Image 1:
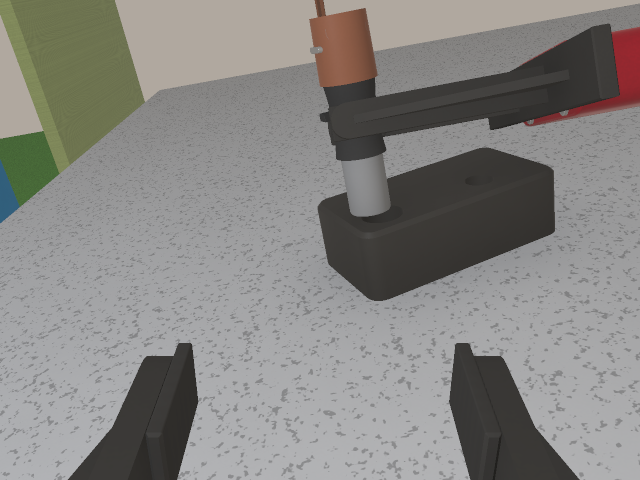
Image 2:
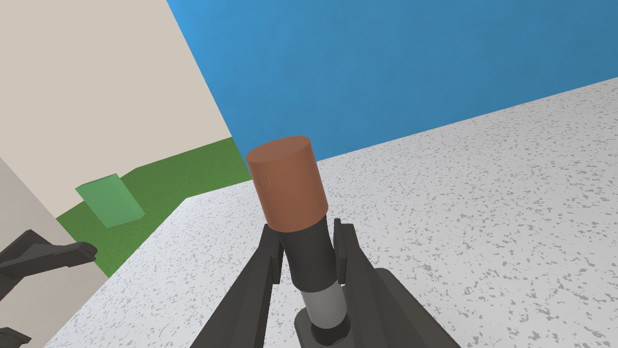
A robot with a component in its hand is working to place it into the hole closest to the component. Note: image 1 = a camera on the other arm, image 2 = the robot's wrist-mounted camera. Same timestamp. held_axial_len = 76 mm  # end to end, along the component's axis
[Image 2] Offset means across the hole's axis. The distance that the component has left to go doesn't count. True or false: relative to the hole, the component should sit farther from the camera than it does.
False
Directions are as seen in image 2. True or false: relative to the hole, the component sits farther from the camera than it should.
True
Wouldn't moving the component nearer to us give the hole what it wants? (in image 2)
Yes
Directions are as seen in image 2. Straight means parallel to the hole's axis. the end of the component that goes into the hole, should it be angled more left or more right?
right
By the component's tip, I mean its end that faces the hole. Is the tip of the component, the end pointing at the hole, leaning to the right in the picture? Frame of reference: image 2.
No
